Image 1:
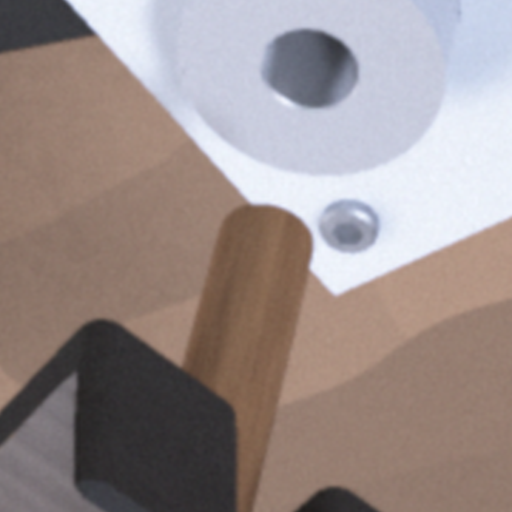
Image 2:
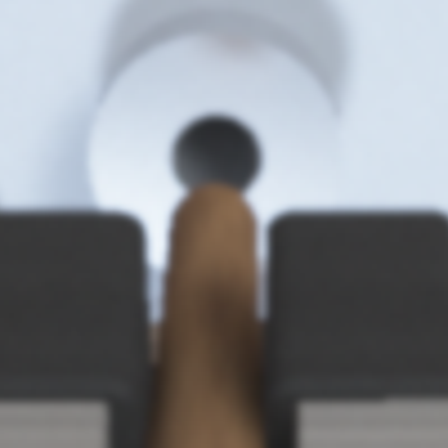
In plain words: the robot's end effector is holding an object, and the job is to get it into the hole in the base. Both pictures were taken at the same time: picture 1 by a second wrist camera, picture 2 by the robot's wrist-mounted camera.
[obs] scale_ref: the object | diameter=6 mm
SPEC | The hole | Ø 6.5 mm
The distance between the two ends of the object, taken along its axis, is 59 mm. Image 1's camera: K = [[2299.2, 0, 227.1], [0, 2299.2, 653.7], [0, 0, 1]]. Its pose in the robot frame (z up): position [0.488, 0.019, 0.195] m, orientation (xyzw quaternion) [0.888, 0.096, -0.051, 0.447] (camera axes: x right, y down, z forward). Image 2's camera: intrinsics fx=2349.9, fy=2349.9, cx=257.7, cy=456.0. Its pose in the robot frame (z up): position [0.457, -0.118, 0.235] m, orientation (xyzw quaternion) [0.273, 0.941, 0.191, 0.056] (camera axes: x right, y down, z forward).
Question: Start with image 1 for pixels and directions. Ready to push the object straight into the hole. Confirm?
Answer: Yes. It's lined up and straight, so slide it straight in.
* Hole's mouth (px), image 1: (310, 70)
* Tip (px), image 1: (266, 240)
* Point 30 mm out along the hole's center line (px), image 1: (230, 394)
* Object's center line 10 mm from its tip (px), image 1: (237, 353)
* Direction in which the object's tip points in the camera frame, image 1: [0.18, -0.78, 0.60]
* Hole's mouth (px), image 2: (216, 159)
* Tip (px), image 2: (213, 229)
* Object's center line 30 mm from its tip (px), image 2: (207, 400)
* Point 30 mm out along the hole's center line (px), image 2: (207, 296)
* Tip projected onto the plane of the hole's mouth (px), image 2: (218, 158)
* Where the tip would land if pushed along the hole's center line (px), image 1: (308, 69)
